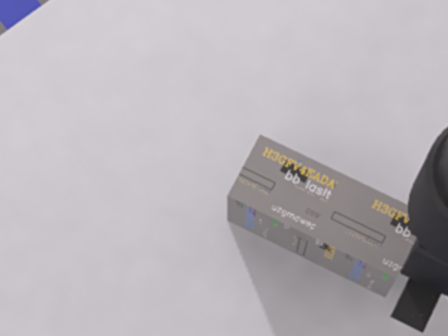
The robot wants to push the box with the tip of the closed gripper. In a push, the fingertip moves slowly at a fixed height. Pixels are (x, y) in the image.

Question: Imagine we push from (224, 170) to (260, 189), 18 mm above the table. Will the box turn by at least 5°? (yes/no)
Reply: no

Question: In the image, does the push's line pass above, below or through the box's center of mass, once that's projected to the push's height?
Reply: Through it

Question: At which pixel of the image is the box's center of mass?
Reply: (323, 217)
